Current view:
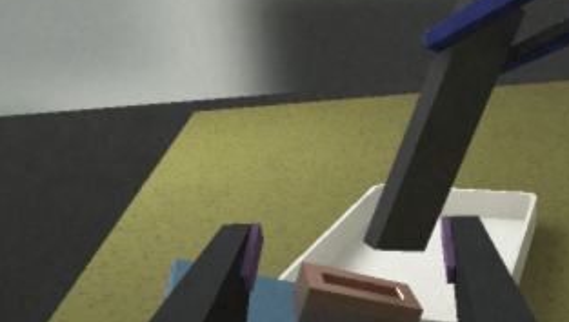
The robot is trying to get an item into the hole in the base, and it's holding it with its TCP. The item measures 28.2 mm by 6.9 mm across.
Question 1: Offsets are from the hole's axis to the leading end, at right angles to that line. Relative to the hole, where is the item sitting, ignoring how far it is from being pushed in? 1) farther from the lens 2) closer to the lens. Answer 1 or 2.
1

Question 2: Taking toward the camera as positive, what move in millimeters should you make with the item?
16.7 mm

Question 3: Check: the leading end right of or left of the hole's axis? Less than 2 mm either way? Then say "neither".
Right

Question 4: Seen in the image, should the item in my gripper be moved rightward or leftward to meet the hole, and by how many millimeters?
Leftward, 6.4 mm

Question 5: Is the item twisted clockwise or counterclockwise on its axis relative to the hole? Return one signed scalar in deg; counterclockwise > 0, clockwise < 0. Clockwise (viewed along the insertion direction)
28

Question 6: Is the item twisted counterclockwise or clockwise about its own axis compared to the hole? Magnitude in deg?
Counterclockwise, 28°

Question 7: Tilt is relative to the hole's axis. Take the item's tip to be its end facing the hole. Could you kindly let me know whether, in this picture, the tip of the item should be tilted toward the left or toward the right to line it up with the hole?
The tip should be tilted toward the right.

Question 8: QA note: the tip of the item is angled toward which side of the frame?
Left

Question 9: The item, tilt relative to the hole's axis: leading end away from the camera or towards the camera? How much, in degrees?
Towards, 1°

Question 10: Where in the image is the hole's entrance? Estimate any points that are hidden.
[362, 285]

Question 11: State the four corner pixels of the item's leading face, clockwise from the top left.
[362, 241], [412, 244], [424, 252], [374, 250]

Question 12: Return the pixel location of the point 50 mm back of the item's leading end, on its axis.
[445, 122]

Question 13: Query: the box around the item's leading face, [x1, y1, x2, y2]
[362, 241, 424, 252]

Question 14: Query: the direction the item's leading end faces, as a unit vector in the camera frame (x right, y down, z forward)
[-0.36, 0.89, 0.27]

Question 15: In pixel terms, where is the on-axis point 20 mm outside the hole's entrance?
[380, 235]

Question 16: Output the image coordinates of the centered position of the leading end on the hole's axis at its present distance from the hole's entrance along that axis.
[373, 254]

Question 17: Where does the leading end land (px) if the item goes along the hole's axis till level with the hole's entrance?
[384, 276]
